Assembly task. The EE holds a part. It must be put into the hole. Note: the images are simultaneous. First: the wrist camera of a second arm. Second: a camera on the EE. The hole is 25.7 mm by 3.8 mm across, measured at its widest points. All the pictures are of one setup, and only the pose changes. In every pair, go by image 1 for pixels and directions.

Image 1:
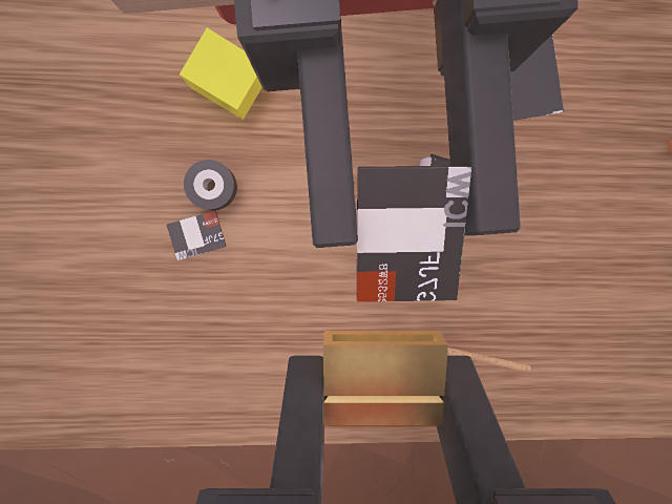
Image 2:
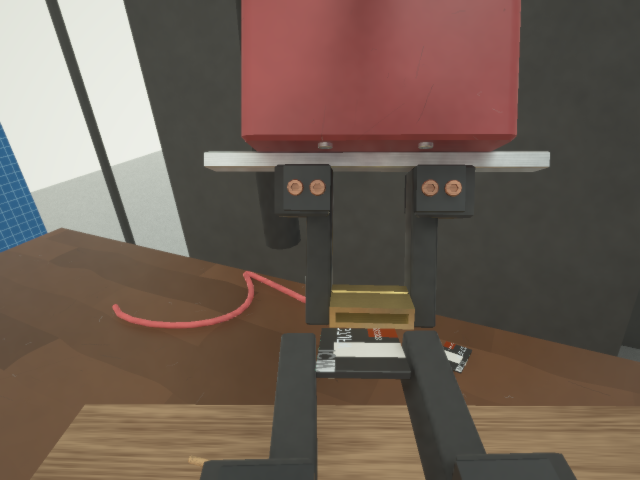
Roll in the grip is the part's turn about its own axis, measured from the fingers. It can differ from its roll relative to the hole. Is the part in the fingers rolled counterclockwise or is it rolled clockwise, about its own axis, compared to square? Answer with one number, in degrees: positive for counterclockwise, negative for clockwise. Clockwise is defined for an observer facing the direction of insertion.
0

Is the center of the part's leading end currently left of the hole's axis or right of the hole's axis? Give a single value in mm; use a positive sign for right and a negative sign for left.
5.0

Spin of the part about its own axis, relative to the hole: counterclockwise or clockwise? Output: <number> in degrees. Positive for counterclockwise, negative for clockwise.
1
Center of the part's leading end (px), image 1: (406, 299)

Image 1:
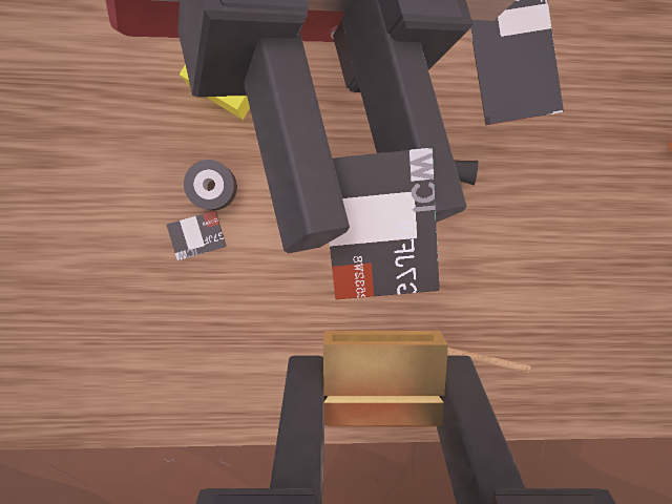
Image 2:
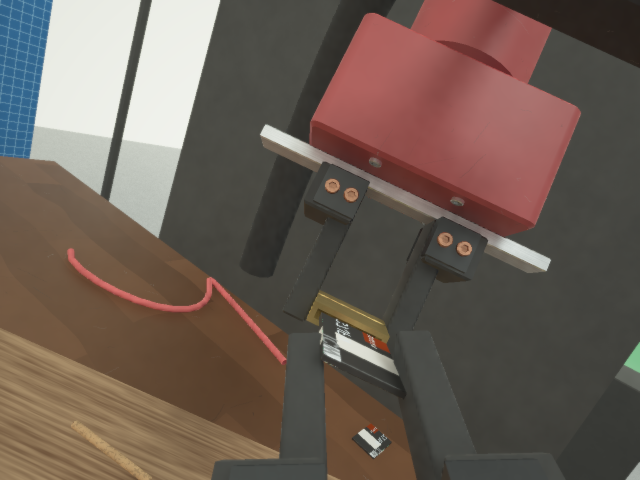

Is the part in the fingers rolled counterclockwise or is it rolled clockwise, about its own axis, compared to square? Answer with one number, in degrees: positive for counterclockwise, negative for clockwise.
-28

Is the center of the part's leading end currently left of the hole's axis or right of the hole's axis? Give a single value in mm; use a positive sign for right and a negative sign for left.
0.3

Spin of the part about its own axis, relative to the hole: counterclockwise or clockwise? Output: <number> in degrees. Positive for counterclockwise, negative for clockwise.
-2
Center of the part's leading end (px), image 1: (386, 294)

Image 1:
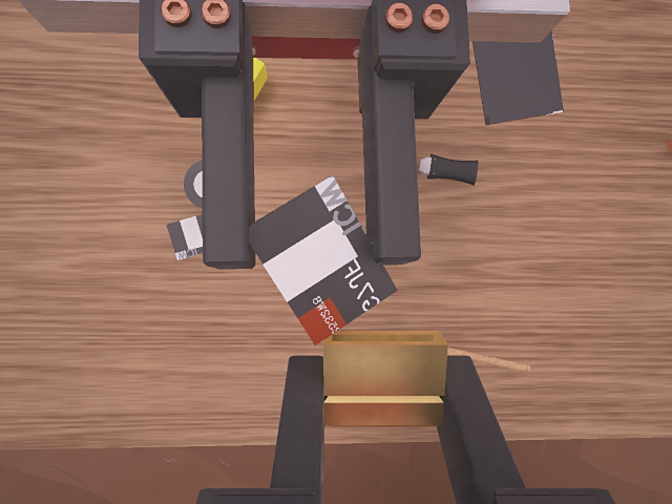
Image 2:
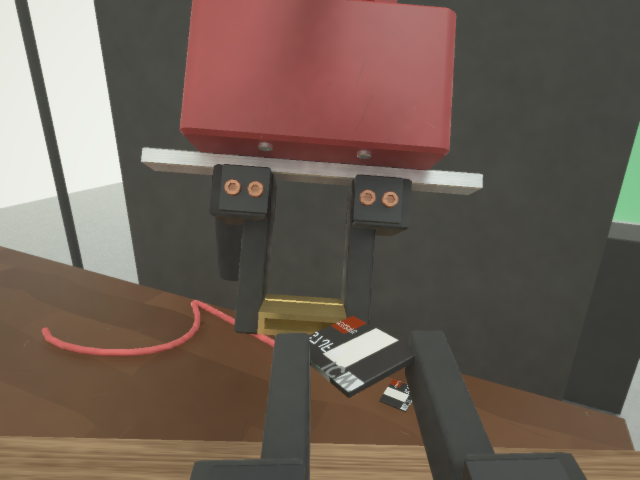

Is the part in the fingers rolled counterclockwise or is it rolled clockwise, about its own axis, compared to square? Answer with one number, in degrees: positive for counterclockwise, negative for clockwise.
10

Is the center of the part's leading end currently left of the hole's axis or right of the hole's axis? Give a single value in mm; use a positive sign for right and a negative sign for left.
-6.9

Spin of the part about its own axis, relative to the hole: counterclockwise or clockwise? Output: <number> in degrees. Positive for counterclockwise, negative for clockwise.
16
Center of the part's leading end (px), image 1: (356, 316)

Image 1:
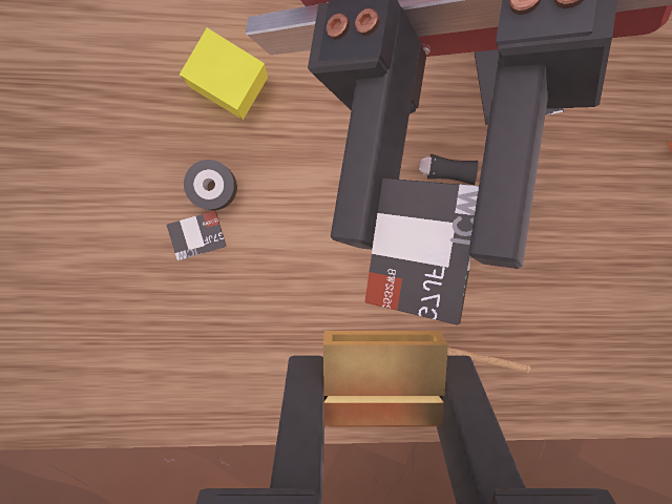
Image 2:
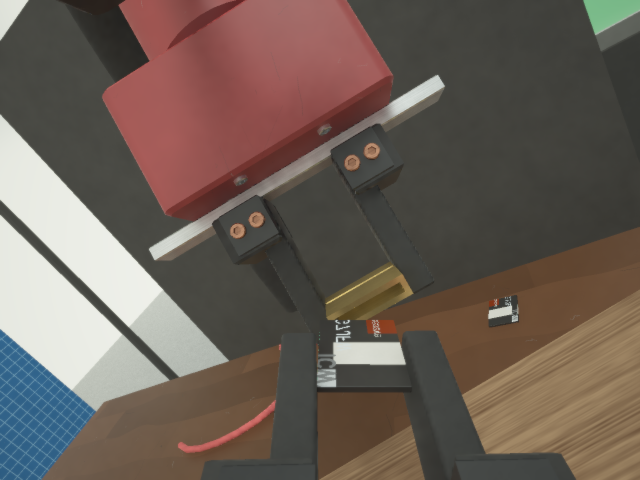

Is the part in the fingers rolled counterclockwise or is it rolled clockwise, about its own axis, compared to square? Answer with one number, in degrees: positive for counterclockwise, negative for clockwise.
0

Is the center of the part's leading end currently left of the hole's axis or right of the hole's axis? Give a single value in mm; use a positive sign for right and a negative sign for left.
6.2

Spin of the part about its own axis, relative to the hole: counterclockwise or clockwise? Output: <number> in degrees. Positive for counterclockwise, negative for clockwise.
-30
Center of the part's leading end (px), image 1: (410, 312)
